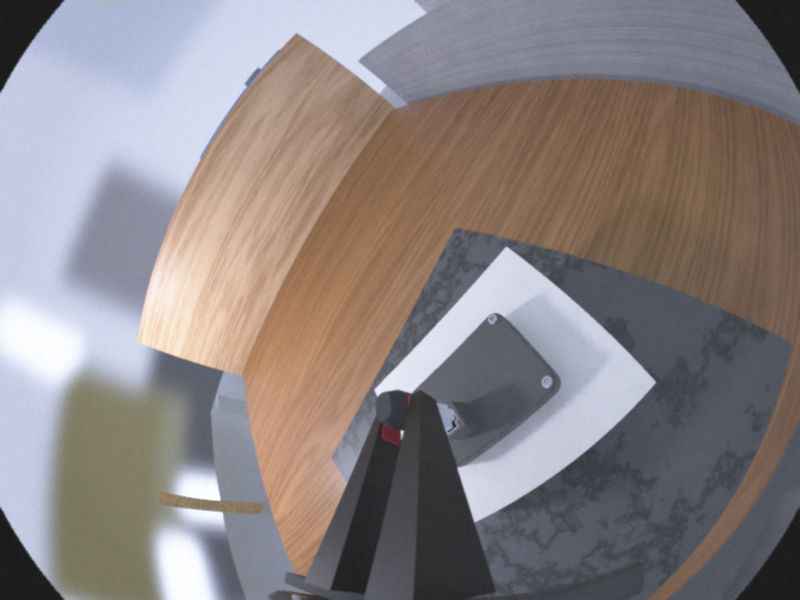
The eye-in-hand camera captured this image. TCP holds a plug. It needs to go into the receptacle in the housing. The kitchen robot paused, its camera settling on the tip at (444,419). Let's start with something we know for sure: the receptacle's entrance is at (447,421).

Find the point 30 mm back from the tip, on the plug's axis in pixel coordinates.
(396,409)
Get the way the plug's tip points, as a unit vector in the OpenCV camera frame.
[0.74, 0.40, 0.54]
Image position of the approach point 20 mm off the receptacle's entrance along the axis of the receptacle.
(425,420)
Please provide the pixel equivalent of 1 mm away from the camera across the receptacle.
1.5
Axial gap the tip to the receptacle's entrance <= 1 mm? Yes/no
no
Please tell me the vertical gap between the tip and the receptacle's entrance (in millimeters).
23 mm
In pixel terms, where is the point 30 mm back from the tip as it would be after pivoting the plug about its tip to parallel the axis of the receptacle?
(400,416)
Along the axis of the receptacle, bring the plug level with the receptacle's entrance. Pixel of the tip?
(469,419)
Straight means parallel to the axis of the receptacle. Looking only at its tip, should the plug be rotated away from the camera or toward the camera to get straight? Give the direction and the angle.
Away from the camera, 5°
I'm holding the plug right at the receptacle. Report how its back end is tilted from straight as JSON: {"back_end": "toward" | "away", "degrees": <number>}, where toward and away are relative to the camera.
{"back_end": "away", "degrees": 5}
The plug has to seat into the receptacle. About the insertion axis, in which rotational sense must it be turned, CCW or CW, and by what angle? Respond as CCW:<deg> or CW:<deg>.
CCW:13
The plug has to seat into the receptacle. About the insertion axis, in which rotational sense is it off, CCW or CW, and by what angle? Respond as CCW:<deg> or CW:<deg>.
CW:13
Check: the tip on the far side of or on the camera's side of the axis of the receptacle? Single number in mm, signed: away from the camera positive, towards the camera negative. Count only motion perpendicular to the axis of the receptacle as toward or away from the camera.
-14
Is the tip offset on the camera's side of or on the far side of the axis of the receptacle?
camera's side
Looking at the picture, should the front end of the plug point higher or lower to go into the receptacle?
higher
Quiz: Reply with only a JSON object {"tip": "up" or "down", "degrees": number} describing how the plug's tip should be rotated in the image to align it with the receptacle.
{"tip": "up", "degrees": 5}
